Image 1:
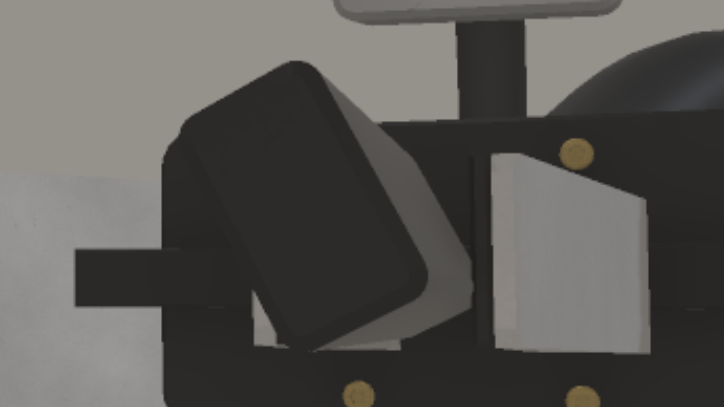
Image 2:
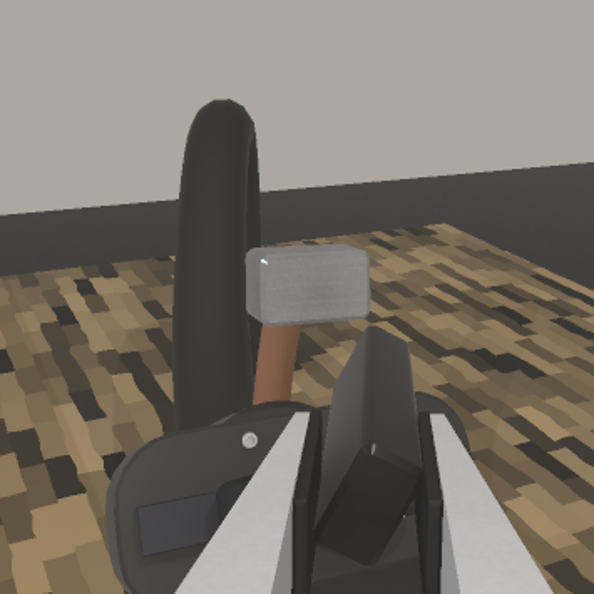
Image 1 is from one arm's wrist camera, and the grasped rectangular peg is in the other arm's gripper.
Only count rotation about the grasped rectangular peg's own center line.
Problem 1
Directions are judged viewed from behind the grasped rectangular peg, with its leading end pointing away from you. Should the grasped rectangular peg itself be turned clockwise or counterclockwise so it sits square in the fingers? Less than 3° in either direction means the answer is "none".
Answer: counterclockwise
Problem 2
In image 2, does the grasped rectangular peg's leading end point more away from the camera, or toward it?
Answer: away
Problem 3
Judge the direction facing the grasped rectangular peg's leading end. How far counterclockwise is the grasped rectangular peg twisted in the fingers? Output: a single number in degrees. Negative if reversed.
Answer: 27
